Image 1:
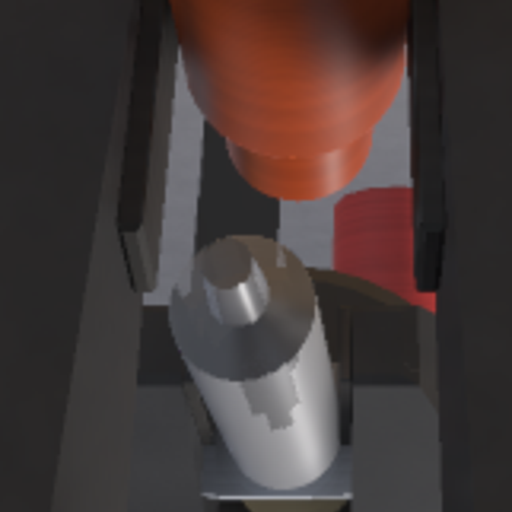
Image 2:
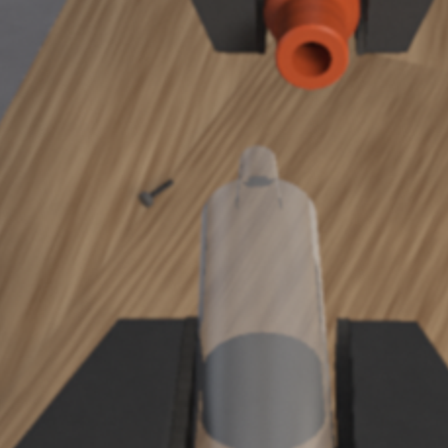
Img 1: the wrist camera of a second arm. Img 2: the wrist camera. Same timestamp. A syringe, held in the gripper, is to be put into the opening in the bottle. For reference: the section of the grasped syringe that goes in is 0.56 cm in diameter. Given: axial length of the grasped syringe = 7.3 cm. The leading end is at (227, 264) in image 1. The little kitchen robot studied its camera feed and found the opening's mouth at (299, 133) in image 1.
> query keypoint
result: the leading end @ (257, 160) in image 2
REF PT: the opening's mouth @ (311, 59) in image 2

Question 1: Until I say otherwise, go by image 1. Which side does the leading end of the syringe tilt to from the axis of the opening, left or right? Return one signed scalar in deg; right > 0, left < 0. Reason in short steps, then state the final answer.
Leading end at (227, 264)
50 mm back along its center line: (279, 413)
If it were straight, that would be at (256, 415)
The difference has a component of 23.1 px right
At about 8.8 px/mm, that's 23.1 / 8.8 = 2.6 mm
Its back end leans asin(2.6 / 50) = 3° that way, so its leading end points left
So: -3
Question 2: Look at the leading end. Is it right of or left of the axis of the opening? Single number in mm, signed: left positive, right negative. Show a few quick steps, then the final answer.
Leading end at (227, 264), opening at (299, 133)
Gap along the axis ≈ 24.6 mm
Pushed straight in, it lands at (205, 147)
Its miss has a component of 95.7 px left
Scale that way ≈ 13.7 px/mm
Offset = 95.7 / 13.7 = 7.0 mm
So: 7.0
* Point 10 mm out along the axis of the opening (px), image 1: (303, 186)
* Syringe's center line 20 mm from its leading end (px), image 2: (260, 272)
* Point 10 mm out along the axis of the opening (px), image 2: (311, 100)
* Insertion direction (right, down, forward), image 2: [0.02, -0.76, 0.65]
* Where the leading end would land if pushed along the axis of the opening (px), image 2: (264, 52)
